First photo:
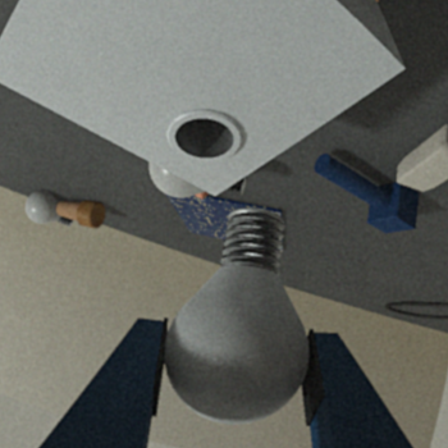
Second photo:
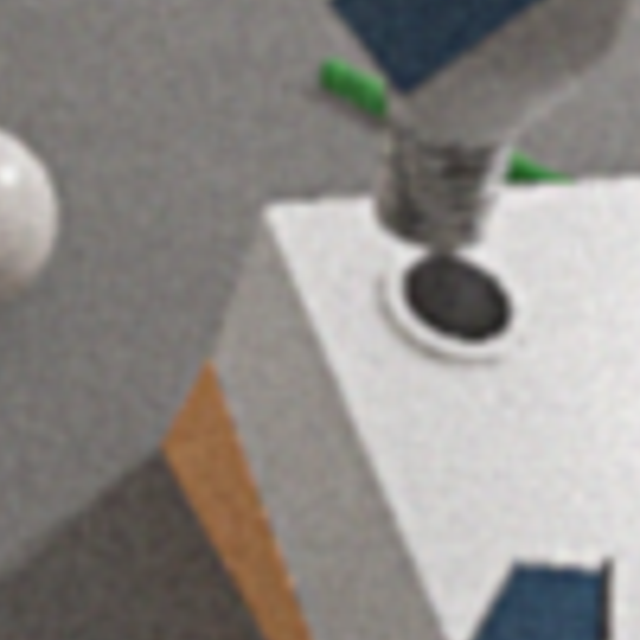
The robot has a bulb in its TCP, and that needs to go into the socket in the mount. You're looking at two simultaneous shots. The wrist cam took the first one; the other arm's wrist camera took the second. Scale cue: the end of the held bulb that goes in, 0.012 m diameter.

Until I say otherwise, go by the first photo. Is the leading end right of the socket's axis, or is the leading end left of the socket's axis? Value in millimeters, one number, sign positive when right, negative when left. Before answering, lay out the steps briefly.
Leading end at [256, 219], socket at [204, 139]
Gap along the axis ≈ 17.9 mm
Pushed straight in, it lands at [256, 152]
Its miss has a component of 52.5 px right
Scale that way ≈ 4.44 px/mm
Offset = 52.5 / 4.44 = 11.8 mm
Answer: 11.8

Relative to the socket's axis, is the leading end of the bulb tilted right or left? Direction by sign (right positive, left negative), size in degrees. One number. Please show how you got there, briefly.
Leading end at [256, 219]
30 mm back along its center line: [234, 366]
If it were straight, that would be at [253, 363]
The difference has a component of 17.5 px left
At about 5.58 px/mm, that's 17.5 / 5.58 = 3.1 mm
Its rear end leans asin(3.1 / 30) = 6° that way, so its leading end points right
Answer: 6

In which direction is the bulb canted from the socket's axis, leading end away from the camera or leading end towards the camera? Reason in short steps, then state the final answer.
If it were straight, the bulb would be seen about 57° from end-on
It's seen about 67° from end-on
Its rear end leans 67 - 57 = 10° away from the camera, so its leading end points towards the camera
Answer: towards

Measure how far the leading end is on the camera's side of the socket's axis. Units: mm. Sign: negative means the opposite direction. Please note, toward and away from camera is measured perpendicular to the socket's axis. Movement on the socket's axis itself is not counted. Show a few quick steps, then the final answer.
The first photo: leading end at [256, 219], socket at [204, 139]
The second photo: leading end at [429, 219], socket at [457, 297]
Let g be the gap along the axis, d the offset away from the first photo's camera, and s the offset to the right in the first photo
s ≈ 11.8 mm
In the first photo it looks 15.2 mm out along the axis: 0.74 g + 0.67 d - 0.05 s = 15.2
In the second photo it looks -5.5 mm across the axis (right is positive): -0.99 d - 0.14 s = -5.5
Solving: g = 17.8 mm, d = 3.9 mm
Answer: -3.9
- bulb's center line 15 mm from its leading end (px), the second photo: [462, 83]
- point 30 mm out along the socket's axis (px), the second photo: [554, 89]
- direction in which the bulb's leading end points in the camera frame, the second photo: [-0.22, 0.87, 0.44]
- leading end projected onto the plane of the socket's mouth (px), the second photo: [375, 342]
